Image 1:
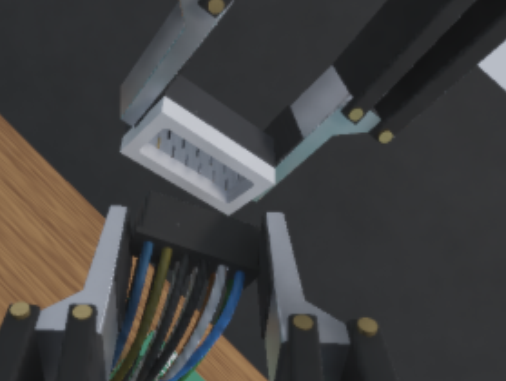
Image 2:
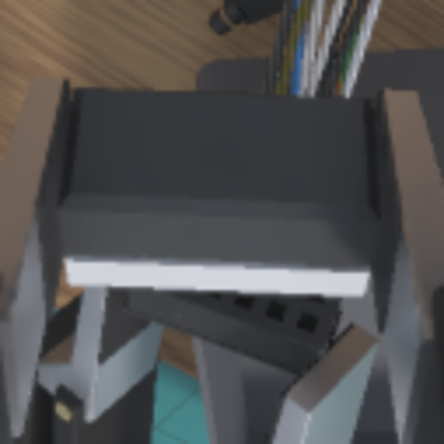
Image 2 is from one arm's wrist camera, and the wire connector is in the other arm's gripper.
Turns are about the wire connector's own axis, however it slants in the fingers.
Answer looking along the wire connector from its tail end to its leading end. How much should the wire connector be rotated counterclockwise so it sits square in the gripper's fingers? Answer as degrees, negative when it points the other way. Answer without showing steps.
18.7
